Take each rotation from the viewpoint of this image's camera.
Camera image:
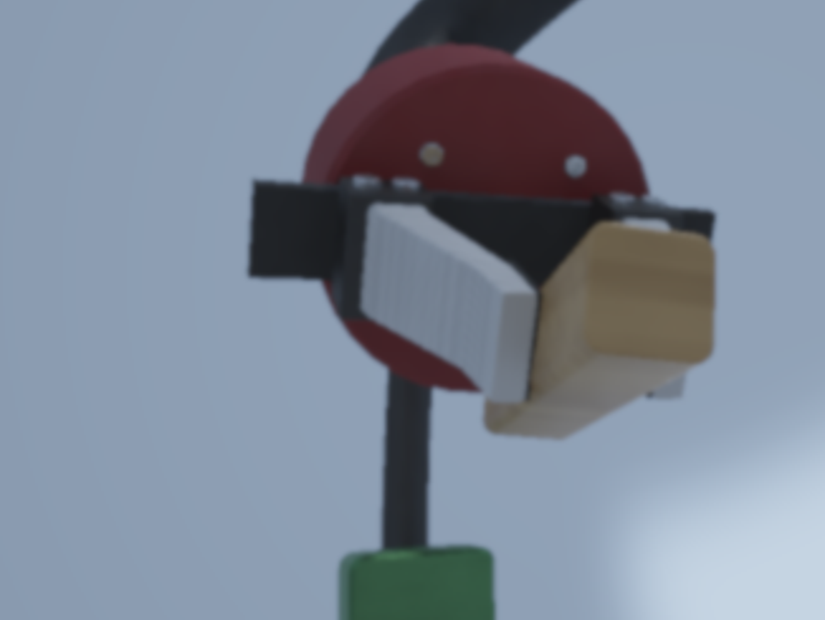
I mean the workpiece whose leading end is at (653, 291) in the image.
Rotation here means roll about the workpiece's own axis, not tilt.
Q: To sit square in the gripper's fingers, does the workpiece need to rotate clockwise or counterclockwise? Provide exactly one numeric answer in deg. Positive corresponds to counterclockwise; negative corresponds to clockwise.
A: 7
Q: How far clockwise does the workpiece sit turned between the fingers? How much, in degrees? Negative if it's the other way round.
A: 7
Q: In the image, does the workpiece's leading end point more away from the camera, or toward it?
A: Toward
